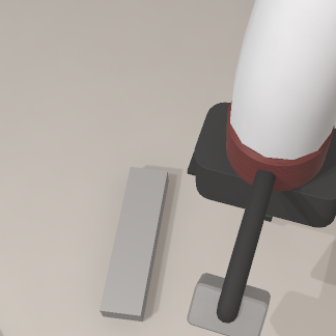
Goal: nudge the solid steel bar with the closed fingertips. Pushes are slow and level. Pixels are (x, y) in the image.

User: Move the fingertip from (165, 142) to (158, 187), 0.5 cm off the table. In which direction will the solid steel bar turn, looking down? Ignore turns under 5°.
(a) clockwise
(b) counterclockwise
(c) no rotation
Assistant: c
